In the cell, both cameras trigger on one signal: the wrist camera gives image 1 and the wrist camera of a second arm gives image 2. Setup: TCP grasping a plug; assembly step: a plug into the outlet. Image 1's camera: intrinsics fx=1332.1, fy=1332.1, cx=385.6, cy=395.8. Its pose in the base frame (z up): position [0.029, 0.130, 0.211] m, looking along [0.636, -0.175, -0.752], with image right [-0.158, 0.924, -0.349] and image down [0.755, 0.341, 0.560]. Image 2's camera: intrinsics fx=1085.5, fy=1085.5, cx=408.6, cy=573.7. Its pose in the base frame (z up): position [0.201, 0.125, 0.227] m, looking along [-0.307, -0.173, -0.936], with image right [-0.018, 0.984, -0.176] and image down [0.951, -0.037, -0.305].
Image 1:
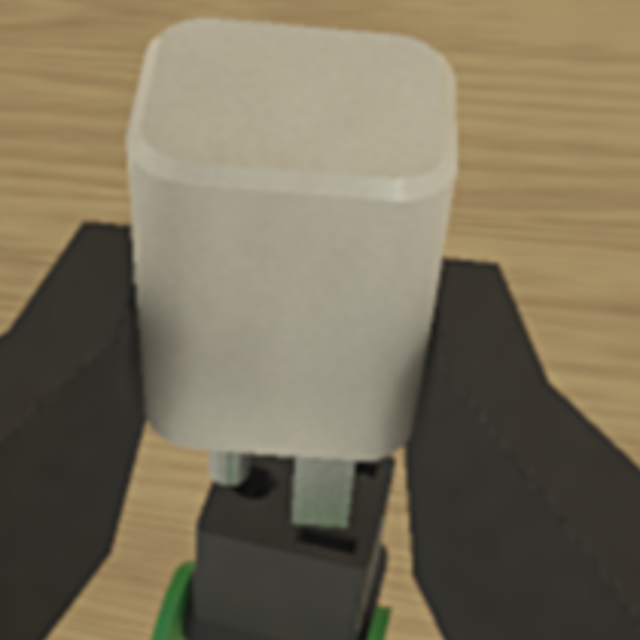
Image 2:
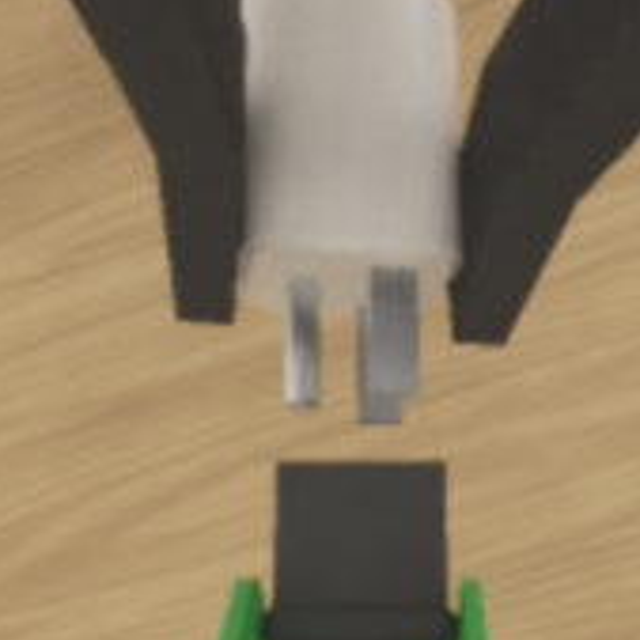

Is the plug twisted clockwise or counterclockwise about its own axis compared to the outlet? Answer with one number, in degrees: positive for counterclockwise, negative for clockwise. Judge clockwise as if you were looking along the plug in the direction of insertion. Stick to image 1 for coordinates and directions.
11
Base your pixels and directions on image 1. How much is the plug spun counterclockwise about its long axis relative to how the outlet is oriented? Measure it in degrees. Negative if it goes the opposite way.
11
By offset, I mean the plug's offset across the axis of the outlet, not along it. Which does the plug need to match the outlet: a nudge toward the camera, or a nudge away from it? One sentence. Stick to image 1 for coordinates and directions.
It needs a nudge away from the camera.
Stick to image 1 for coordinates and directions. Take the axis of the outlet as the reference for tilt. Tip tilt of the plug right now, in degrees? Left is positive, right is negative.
-2°
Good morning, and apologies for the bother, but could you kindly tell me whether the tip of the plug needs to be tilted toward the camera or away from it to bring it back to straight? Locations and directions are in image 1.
Toward
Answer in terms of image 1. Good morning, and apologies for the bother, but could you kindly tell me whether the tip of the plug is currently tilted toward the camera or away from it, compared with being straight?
Away
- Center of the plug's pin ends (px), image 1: (278, 474)
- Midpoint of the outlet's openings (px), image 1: (299, 491)
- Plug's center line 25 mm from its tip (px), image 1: (286, 327)
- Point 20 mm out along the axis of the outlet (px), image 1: (312, 378)
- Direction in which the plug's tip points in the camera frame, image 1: [-0.09, 0.65, 0.75]
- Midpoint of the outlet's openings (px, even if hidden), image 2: (363, 482)
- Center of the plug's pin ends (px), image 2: (348, 410)
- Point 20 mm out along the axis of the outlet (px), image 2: (365, 342)
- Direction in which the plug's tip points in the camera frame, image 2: [0.02, 0.99, -0.15]
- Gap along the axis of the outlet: 8.2 mm
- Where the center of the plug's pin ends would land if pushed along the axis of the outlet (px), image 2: (347, 470)
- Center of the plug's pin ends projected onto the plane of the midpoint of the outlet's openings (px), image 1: (274, 518)
